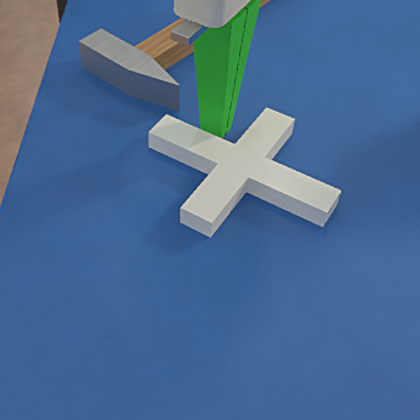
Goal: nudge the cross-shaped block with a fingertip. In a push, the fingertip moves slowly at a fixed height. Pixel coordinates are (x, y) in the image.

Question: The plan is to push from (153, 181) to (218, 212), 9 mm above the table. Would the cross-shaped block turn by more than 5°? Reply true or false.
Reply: true
